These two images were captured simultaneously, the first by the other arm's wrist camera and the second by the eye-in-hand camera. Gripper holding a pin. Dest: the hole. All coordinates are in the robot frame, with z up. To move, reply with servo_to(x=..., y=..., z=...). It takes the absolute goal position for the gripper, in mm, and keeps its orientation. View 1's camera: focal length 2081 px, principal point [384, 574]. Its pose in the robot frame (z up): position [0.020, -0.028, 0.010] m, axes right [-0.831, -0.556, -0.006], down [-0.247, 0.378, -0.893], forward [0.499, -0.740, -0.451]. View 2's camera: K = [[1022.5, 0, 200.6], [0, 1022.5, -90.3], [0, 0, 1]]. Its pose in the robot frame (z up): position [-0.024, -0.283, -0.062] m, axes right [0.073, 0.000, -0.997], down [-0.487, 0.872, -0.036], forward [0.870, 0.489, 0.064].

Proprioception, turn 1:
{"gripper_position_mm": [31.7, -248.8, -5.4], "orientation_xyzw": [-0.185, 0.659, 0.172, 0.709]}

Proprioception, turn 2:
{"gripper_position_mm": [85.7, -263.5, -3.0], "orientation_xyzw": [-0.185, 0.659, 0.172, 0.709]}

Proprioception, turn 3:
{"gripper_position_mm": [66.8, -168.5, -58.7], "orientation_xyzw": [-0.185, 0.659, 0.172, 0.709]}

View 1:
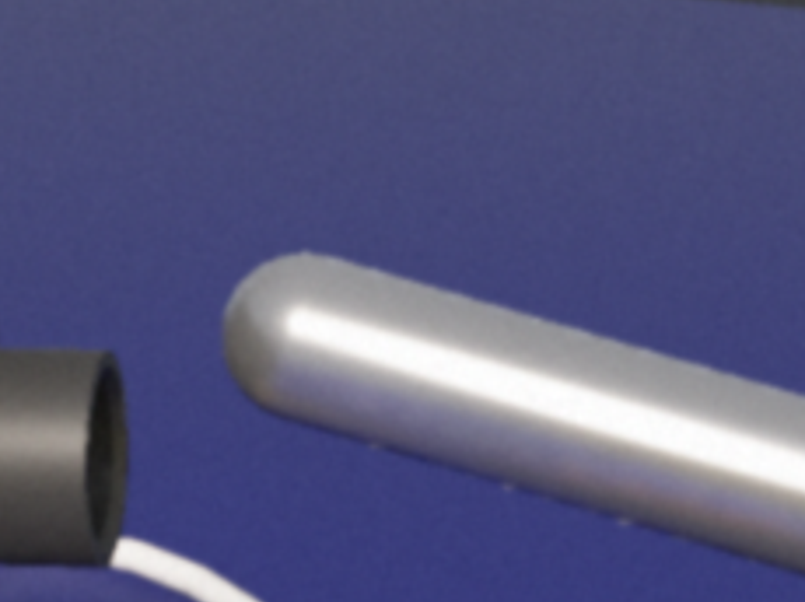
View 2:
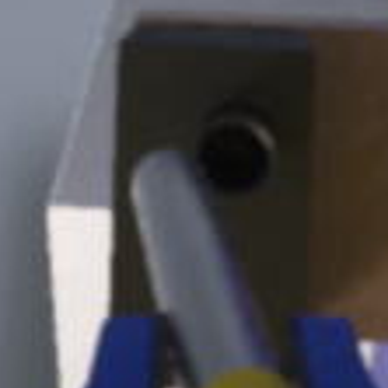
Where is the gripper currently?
[66.8, -168.5, -58.7]
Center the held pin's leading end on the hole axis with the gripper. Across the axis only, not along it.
servo_to(x=67.0, y=-168.9, z=-71.4)
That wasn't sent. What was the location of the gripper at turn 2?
[85.7, -263.5, -3.0]
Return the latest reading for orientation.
[-0.185, 0.659, 0.172, 0.709]
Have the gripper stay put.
servo_to(x=66.8, y=-168.5, z=-58.7)
